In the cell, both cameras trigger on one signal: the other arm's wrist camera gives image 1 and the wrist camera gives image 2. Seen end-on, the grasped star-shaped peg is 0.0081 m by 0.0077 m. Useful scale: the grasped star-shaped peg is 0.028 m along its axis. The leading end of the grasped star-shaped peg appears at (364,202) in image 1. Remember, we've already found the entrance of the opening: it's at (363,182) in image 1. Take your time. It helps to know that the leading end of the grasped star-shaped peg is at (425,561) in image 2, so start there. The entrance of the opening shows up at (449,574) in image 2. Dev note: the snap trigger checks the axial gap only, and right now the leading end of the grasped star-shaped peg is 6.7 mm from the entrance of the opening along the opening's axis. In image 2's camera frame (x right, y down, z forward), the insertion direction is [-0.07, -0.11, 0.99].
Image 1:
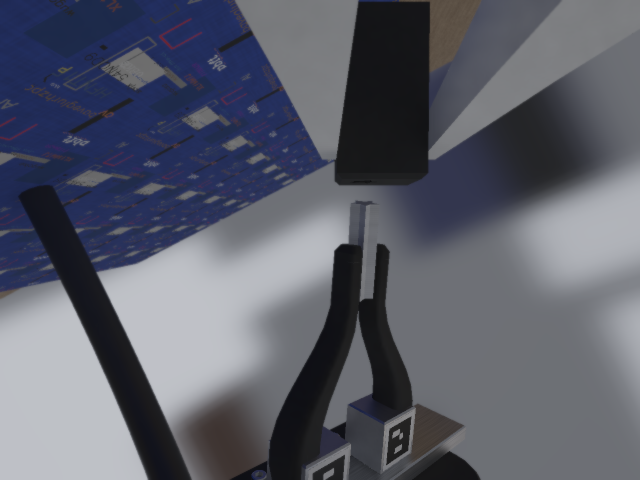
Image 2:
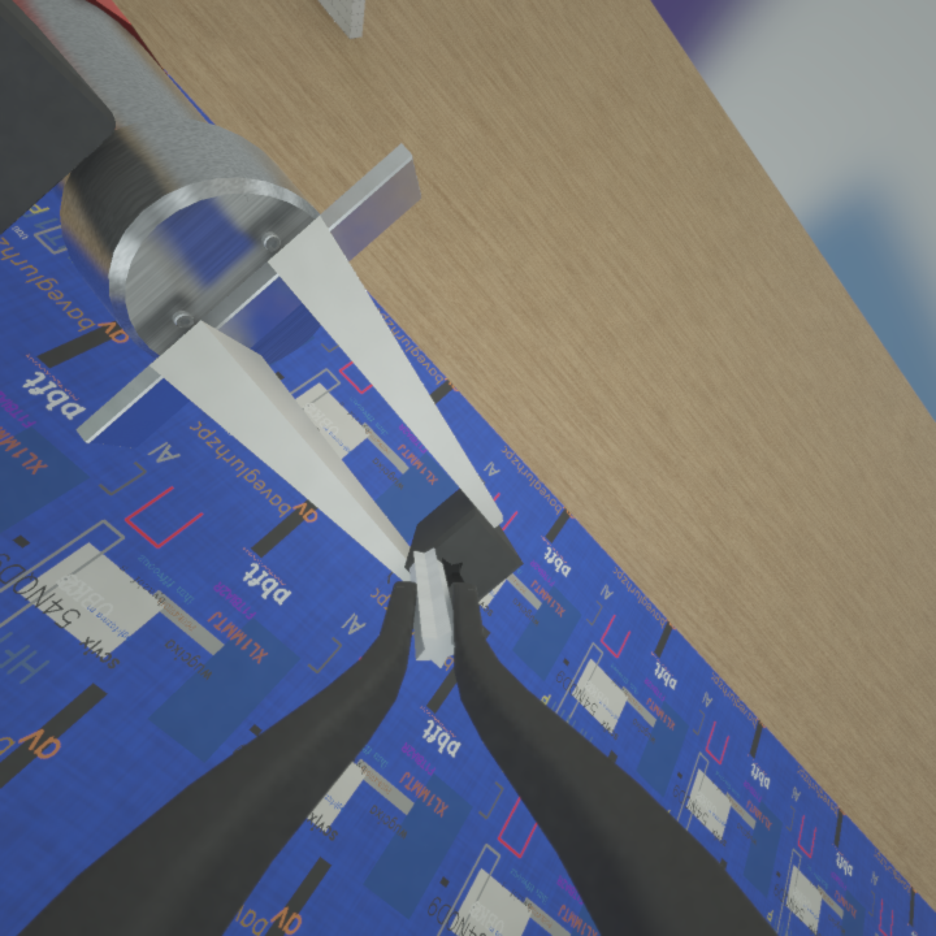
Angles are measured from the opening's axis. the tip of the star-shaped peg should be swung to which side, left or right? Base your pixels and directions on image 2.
right

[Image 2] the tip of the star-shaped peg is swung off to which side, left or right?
left

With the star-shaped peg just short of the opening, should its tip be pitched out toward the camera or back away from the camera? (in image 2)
Back away from the camera

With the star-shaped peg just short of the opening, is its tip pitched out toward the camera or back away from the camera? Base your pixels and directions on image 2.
Out toward the camera

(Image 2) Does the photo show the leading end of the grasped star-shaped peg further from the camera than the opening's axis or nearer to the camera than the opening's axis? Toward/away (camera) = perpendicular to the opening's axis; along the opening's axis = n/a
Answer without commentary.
nearer

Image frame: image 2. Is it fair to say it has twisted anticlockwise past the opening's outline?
Yes

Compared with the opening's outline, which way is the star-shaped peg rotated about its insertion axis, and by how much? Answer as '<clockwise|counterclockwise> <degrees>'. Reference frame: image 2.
counterclockwise 19
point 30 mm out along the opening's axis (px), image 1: (362,281)
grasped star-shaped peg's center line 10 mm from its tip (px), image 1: (362,237)
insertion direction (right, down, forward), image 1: [0.00, -1.00, -0.04]
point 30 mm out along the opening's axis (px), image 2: (451,638)
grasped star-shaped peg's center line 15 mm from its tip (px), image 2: (431,600)
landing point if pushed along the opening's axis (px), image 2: (426,552)
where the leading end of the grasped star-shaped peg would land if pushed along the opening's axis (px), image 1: (364,178)
